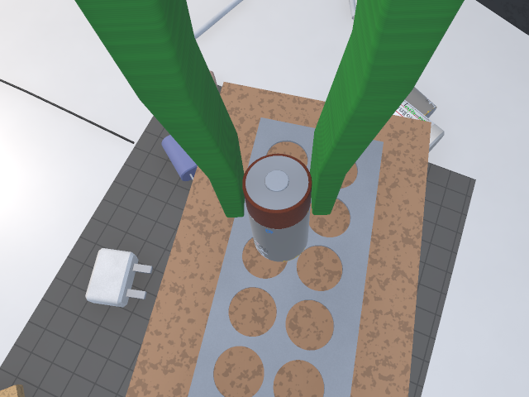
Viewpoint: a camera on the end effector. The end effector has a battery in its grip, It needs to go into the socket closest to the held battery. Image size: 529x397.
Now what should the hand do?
Swing the battery's back end 5° to the right and 8° toward the bottom of the picture, pivoting on its leading end. Move the battery 6.6 mm to the left and 1.1 mm toward the top of the picture. Then push it straight in.
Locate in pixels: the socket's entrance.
(265, 255)
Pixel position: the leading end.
(280, 236)
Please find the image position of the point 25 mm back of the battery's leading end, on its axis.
(279, 212)
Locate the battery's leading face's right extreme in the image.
(308, 235)
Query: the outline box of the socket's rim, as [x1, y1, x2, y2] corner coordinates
[242, 233, 288, 278]
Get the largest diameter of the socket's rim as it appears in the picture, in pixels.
46
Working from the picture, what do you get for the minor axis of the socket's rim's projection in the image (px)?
45
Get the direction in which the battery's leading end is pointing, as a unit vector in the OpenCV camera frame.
[0.06, 0.48, 0.87]
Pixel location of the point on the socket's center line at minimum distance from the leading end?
(266, 233)
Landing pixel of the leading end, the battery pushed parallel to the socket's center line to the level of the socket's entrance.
(276, 257)
